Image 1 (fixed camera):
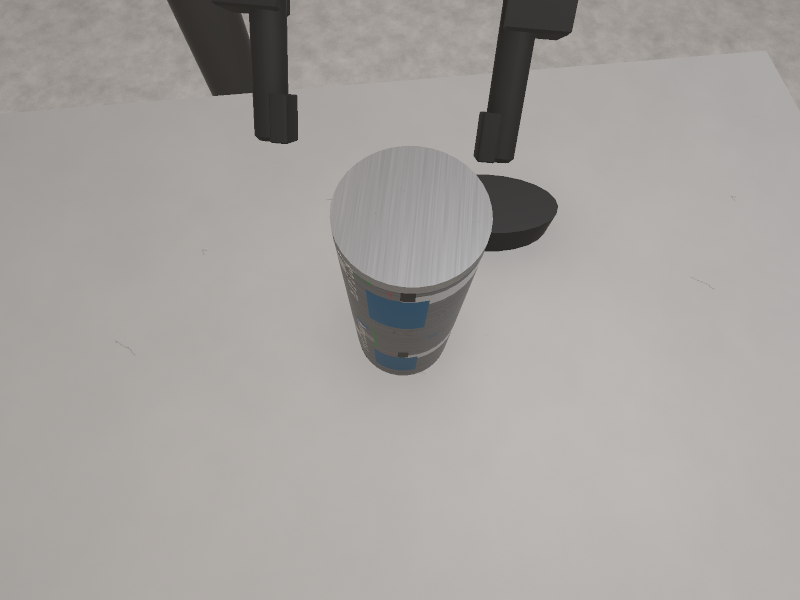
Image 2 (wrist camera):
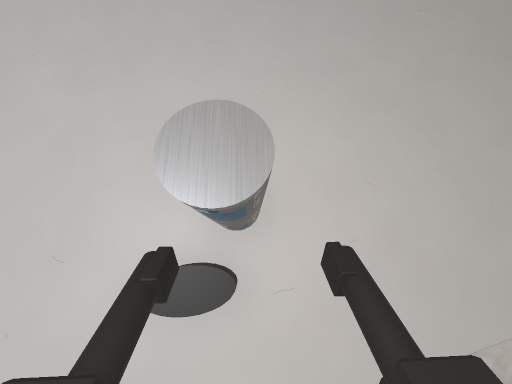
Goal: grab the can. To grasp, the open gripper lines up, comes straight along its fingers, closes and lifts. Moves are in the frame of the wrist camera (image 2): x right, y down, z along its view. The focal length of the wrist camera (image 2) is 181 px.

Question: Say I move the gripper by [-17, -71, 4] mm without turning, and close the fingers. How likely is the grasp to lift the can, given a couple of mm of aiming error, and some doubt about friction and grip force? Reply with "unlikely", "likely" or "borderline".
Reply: likely

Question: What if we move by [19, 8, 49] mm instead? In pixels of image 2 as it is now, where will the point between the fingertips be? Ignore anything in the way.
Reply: [276, 244]

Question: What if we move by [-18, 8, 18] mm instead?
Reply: [223, 257]
